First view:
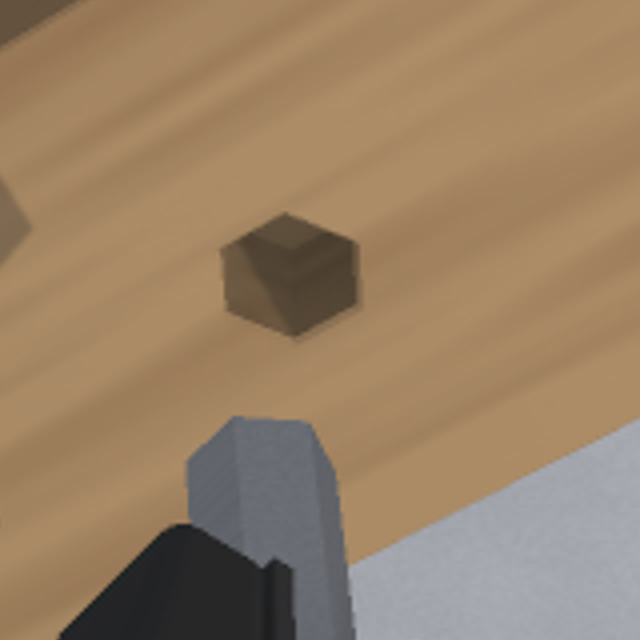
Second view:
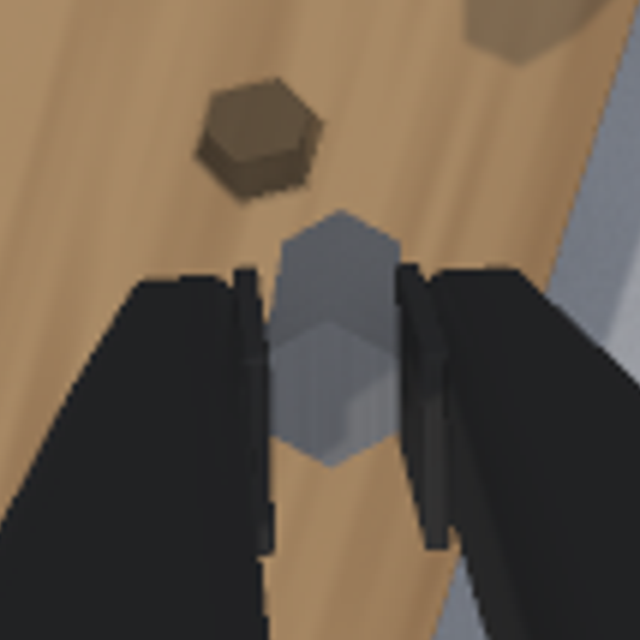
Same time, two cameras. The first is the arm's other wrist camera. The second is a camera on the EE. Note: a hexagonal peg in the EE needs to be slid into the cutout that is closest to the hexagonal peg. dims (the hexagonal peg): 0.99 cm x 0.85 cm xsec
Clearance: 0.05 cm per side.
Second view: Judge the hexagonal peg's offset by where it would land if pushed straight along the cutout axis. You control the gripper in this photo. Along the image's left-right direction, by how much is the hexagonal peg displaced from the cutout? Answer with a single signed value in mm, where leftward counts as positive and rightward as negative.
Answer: -4 mm
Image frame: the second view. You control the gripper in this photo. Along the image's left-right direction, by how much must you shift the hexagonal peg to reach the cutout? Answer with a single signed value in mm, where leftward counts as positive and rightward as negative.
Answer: +4 mm
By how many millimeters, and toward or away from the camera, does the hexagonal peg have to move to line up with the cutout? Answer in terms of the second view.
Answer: 3 mm toward the camera.
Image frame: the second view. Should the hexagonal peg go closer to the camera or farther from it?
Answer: Closer
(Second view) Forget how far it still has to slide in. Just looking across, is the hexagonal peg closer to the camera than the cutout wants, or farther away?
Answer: farther away
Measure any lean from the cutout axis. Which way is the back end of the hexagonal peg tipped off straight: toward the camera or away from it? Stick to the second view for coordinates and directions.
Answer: The back end is tipped toward the camera.
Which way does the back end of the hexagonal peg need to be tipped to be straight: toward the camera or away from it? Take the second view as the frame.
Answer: The back end needs to be tipped away from the camera.
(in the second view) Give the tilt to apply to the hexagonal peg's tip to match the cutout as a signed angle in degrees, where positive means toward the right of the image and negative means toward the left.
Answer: -6°
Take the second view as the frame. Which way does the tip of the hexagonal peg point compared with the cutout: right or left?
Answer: Right
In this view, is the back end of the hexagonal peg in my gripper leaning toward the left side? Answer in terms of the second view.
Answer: Yes
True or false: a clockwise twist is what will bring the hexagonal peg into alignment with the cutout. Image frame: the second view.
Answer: True
